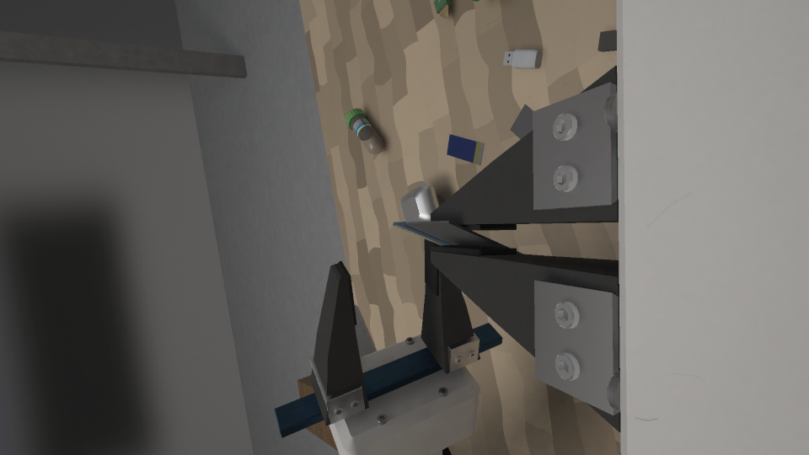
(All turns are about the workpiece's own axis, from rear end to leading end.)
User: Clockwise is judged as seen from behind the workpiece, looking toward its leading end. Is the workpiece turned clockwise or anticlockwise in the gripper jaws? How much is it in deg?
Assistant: clockwise, 21.8°
